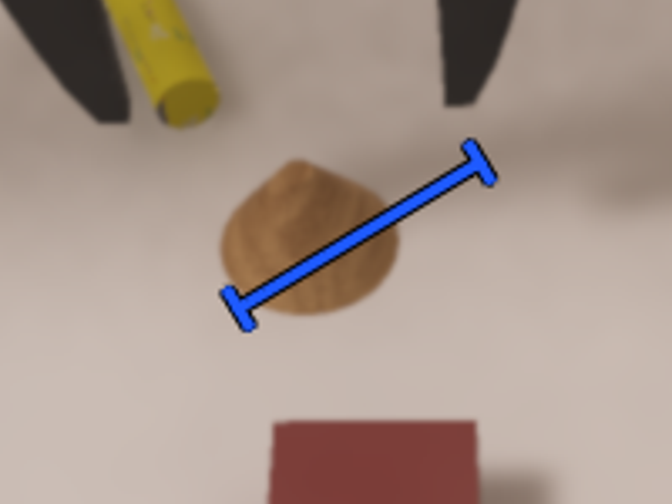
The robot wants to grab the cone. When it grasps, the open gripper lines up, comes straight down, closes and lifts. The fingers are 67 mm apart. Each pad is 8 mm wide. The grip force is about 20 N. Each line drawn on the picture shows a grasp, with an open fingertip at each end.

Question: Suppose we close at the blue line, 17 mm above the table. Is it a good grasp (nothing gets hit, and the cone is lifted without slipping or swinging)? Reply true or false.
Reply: false
